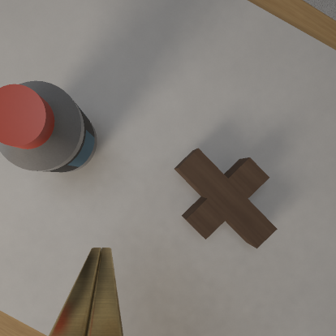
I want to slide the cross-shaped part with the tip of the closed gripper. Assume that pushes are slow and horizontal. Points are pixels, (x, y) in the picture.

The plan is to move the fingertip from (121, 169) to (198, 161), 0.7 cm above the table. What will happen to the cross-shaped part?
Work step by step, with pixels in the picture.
In the picture, it goes mostly right.
The center of mass is at (223, 197).
The push's line passes above the center of mass.
Pushing right, above the center of mass, turns it clockwise.
Answer: It slides, and turns clockwise by about 20° (seen from above).
